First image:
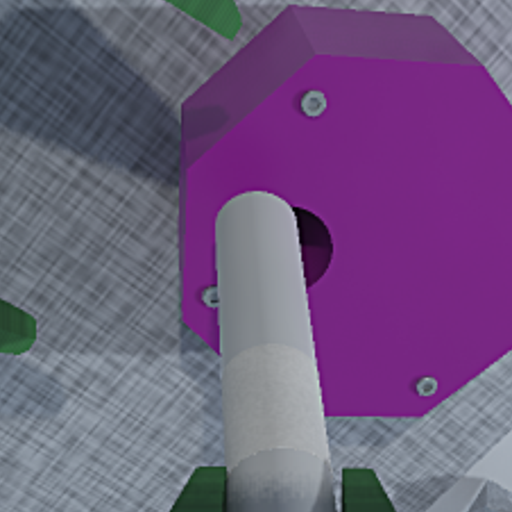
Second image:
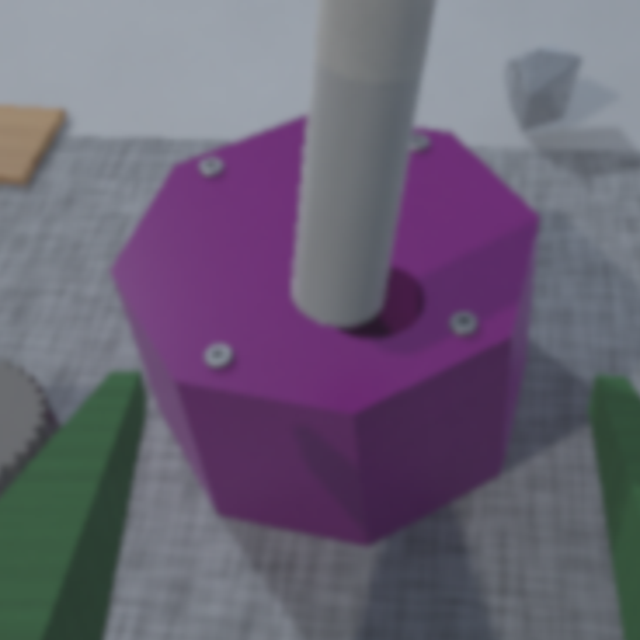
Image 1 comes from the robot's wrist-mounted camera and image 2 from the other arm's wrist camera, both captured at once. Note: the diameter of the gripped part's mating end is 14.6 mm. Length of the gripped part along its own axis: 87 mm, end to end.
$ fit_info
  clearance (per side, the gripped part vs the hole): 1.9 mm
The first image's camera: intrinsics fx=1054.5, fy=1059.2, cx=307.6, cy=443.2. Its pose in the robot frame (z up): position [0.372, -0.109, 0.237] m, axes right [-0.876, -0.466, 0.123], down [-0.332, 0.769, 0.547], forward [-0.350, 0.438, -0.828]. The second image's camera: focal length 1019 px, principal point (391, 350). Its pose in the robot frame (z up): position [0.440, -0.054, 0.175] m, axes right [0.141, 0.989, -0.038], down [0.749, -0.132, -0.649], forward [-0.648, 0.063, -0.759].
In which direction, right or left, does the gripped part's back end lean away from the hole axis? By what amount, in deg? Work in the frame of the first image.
4° left
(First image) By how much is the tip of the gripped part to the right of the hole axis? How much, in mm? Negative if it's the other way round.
-4.5
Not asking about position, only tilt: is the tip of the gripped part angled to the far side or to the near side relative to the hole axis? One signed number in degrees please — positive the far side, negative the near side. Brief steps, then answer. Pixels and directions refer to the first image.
Tip at (255, 224)
50 mm back along its center line: (272, 413)
If it were straight, that would be at (285, 358)
The difference has a component of 53.7 px to the far side
At about 6.03 px/mm, that's 53.7 / 6.03 = 8.9 mm
Its back end leans asin(8.9 / 50) = 10° that way, so its tip points to the near side
Answer: -10
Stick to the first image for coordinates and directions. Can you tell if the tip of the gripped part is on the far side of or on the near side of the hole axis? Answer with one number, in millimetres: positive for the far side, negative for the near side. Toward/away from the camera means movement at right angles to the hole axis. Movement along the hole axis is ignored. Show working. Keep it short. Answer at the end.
The first image: tip at (255, 224), hole at (286, 251)
The second image: tip at (337, 298), hole at (374, 300)
Let g be the gap along the axis, d the offset away from the first image's camera, and s the offset to the right in the first image
s ≈ -4.5 mm
In the first image it looks -6.0 mm out along the axis: 0.4 g + 0.91 d + 0.02 s = -6.0
In the second image it looks 0.8 mm out along the axis: 0.69 g + 0.51 d + 0.52 s = 0.8
Solving: g = 13.9 mm, d = -12.6 mm
Answer: -12.6
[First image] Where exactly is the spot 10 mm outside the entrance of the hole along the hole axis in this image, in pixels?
(292, 272)
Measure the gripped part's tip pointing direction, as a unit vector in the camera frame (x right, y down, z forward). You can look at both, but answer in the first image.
[-0.09, -0.70, 0.71]
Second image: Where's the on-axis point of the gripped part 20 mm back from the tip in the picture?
(350, 197)
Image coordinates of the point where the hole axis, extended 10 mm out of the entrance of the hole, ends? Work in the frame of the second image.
(371, 260)
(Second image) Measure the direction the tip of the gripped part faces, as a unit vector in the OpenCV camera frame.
[-0.14, 0.70, 0.70]
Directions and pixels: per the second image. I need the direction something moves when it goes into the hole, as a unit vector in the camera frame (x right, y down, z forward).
[0.04, 0.65, 0.76]
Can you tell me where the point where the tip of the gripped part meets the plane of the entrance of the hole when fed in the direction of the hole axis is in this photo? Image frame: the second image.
(343, 353)
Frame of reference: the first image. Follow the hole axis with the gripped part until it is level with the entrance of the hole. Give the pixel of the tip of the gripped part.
(249, 197)
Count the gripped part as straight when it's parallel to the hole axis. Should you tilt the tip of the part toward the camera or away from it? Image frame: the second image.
away
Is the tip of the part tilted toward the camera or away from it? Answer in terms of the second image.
toward
